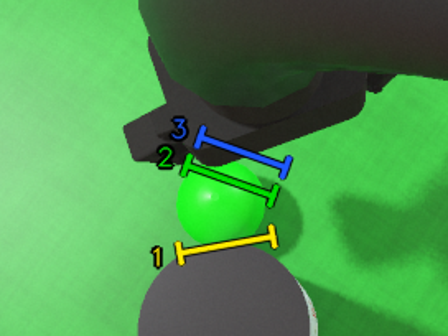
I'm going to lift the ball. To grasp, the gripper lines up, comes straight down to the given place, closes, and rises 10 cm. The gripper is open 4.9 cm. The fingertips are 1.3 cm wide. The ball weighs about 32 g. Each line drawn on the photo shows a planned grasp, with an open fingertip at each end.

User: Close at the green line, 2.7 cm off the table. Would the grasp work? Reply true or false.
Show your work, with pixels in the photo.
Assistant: Open fingertips: [186, 165] and [273, 196]
Way in: clear.
The fingers overlap it by 1.9 cm from their tips.
Width at the pads: 4.3 cm
Once gripped, the pads press on it about 20° from head-on.
Weight: about 32 g
Center of mass: [221, 203], 1.3 cm horizontally from the middle of where it's gripped
The pads can hold that.
Answer: true
